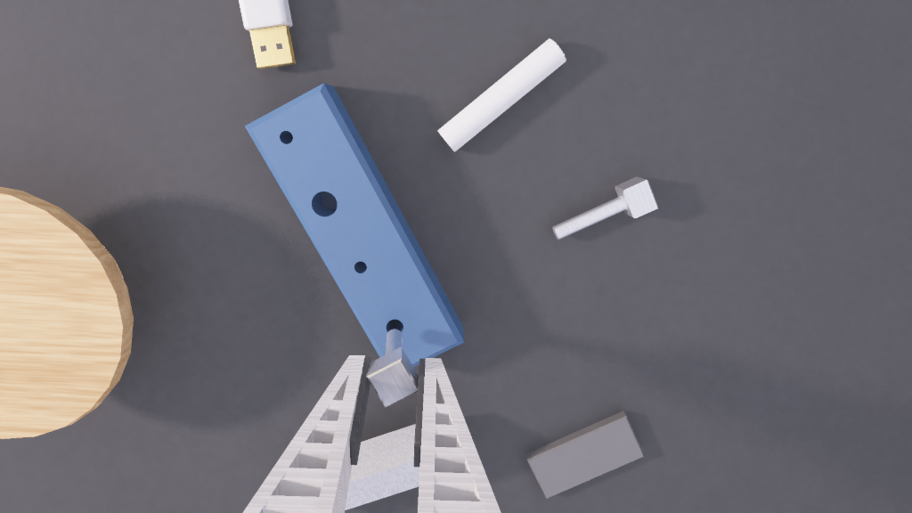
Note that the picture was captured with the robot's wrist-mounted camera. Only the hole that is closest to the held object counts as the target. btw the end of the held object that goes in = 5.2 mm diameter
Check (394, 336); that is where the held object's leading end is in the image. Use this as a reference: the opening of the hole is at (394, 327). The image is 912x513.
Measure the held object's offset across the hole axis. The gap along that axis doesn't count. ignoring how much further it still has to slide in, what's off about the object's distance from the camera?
it's too far
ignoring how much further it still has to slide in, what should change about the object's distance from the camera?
make it closer
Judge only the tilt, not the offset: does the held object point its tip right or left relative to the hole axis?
Left
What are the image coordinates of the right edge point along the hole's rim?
(403, 329)
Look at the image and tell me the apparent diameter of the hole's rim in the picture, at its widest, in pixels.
17 px
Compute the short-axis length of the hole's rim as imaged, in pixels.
16 px
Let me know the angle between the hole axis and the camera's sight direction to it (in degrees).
20°
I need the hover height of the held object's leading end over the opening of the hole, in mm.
5.8 mm
